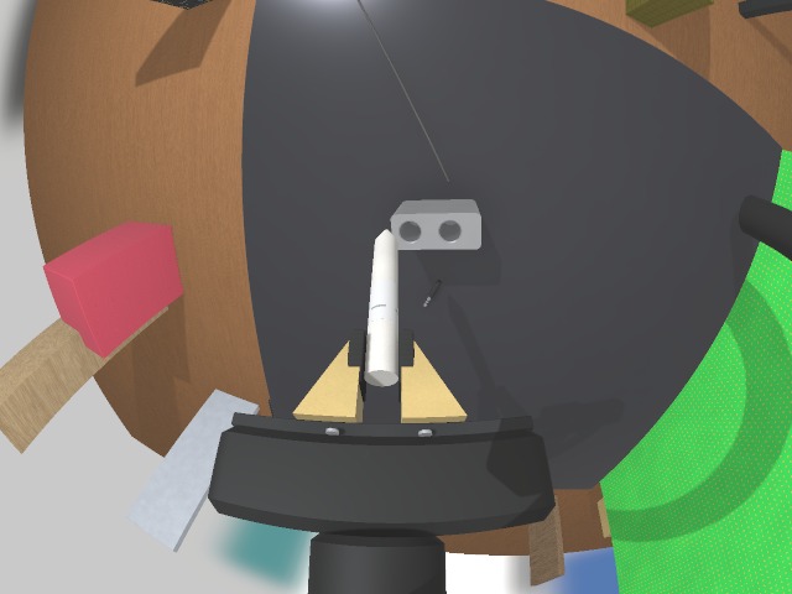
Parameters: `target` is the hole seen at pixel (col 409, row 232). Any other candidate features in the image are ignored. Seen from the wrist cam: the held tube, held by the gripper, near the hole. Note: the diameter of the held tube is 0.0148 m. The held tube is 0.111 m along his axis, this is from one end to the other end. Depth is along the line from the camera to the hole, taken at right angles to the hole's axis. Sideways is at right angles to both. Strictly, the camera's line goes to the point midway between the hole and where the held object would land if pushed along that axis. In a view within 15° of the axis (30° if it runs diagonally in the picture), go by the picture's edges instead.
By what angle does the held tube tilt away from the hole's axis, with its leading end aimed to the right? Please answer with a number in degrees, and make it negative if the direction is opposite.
-16
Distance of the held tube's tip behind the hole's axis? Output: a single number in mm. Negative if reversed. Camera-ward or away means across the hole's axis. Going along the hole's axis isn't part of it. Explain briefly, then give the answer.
Leading end at (386, 231), hole at (409, 232)
Gap along the axis ≈ 35.6 mm
Pushed straight in, it lands at (395, 218)
Its miss has a component of 4.7 px toward the viewer
Scale that way ≈ 1.2 px/mm
Offset = 4.7 / 1.2 = 3.9 mm
Answer: -3.9
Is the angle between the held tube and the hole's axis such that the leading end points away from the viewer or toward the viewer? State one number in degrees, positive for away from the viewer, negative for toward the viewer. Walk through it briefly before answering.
Leading end at (386, 231)
50 mm back along its center line: (384, 282)
If it were straight, that would be at (368, 258)
The difference has a component of 15.0 px away from the viewer
At about 1.62 px/mm, that's 15.0 / 1.62 = 9.3 mm
Its back end leans asin(9.3 / 50) = 11° that way, so its leading end points toward the viewer
Answer: -11
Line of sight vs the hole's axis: 18°
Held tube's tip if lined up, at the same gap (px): (403, 247)
